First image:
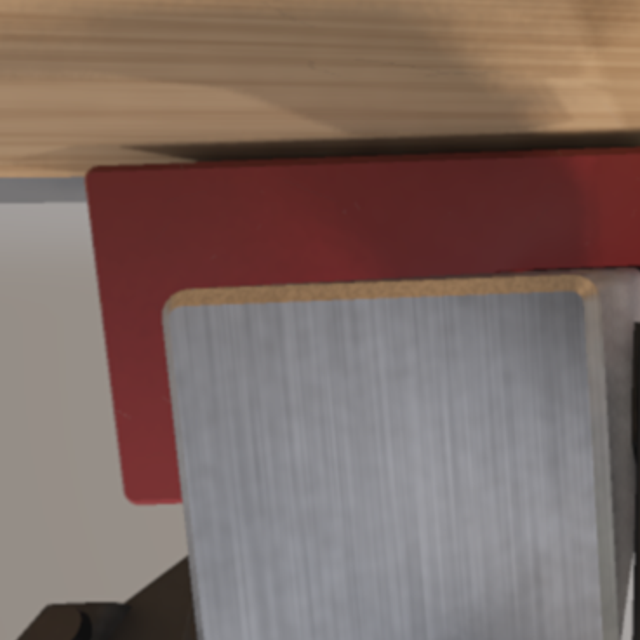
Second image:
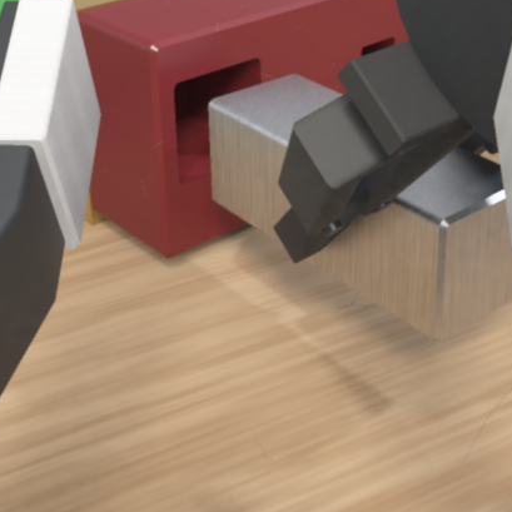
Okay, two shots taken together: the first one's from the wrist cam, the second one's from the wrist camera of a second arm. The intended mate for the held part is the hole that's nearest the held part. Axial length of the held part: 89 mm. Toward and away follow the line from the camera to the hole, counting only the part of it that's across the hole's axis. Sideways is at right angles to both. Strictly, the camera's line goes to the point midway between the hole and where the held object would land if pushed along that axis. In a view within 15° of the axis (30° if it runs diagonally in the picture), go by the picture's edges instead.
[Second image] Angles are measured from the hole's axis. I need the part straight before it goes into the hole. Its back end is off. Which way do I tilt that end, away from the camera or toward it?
Away from the camera.
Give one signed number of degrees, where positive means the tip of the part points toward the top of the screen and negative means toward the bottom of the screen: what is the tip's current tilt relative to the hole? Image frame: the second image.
2
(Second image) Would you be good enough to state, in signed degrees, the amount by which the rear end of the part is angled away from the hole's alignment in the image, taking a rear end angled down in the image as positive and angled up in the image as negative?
+2°
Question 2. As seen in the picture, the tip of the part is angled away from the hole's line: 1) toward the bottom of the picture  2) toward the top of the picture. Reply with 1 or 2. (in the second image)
2
